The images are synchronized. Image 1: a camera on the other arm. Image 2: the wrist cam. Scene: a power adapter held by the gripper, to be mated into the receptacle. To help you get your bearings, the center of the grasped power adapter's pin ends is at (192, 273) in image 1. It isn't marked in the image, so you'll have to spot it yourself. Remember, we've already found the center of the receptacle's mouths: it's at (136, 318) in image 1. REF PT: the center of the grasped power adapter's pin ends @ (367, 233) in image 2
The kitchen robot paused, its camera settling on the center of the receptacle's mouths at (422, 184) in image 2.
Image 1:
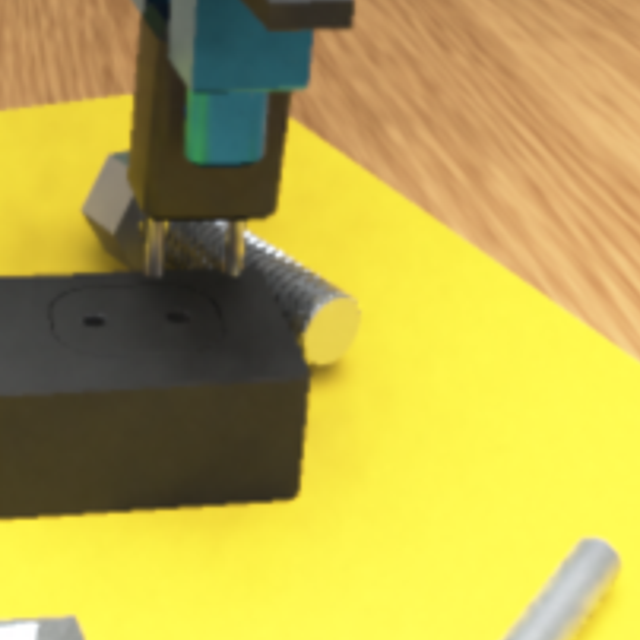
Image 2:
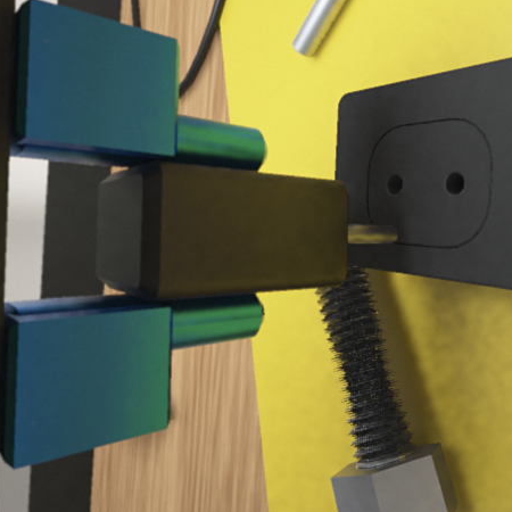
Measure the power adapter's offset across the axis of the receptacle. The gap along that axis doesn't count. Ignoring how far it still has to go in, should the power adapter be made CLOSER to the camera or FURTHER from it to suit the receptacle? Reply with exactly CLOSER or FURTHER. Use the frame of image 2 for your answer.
CLOSER

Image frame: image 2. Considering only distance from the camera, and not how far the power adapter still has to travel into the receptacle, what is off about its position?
It is too far from the camera

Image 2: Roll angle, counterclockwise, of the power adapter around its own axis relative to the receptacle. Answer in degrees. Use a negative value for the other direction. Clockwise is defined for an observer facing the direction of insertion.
3

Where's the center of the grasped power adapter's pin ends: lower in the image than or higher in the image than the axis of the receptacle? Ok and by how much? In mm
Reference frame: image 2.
13.8 mm lower

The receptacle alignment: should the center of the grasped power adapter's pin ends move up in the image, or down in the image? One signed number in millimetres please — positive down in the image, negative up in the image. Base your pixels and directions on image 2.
-13.8

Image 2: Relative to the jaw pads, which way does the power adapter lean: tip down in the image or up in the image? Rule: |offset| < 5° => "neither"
neither

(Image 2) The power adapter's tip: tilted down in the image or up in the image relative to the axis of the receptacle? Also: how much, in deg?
0°

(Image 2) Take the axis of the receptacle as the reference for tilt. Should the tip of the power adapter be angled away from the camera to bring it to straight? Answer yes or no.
yes

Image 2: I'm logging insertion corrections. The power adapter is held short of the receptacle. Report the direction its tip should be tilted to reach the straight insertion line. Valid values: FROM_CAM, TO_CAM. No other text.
FROM_CAM
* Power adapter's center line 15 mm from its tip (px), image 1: (198, 215)
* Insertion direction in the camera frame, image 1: [-0.04, 0.93, 0.38]
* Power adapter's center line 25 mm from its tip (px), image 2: (289, 232)
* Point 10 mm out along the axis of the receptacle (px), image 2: (395, 180)
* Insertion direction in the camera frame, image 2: [0.73, 0.03, 0.69]
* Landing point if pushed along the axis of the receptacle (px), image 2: (376, 233)
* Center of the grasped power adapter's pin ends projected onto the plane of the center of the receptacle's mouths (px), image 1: (191, 286)
